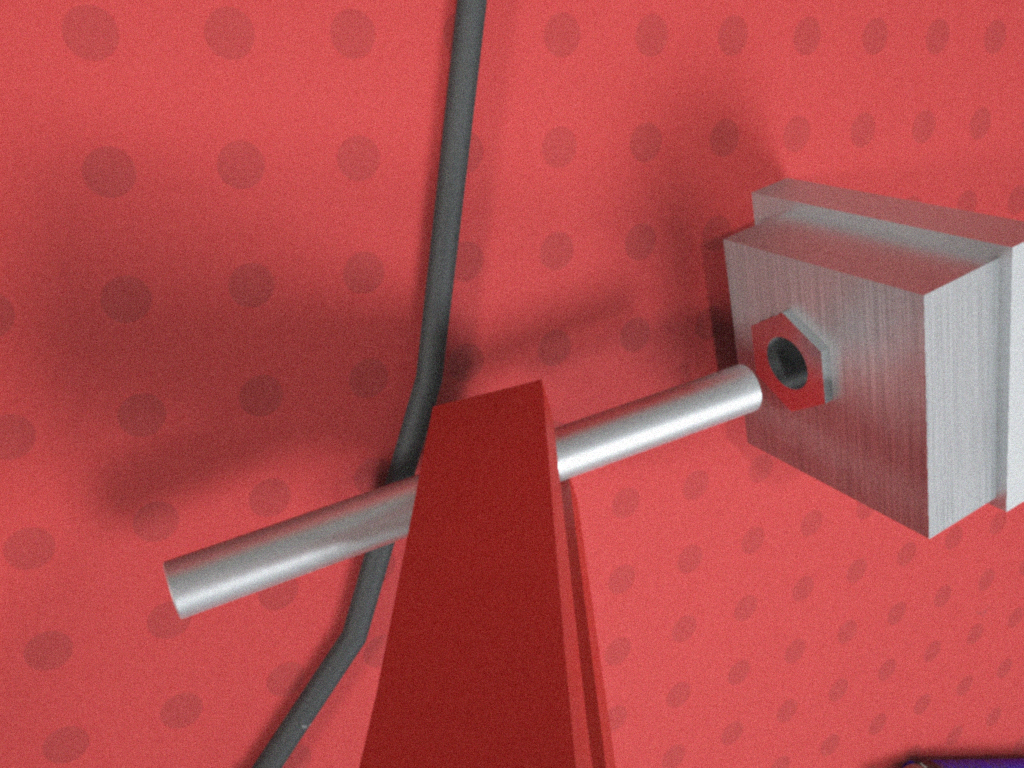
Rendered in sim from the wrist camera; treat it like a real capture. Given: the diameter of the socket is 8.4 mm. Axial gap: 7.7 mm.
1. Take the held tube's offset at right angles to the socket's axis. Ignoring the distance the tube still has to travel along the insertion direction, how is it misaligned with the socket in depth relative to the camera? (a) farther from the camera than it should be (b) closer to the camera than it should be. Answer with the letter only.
a

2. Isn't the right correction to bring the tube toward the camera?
Yes

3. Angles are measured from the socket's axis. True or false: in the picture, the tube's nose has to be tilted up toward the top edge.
True

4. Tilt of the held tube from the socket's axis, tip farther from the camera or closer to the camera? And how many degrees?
closer, 1 degree

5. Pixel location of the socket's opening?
[786, 363]

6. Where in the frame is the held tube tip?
[746, 387]

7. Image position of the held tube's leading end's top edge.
[736, 365]

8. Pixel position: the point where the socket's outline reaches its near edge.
[802, 355]

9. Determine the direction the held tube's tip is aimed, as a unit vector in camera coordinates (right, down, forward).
[0.90, -0.29, 0.31]

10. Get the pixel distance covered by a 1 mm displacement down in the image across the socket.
6.8

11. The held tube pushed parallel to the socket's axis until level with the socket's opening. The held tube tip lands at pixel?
[786, 367]

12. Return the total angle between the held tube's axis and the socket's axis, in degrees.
6 degrees
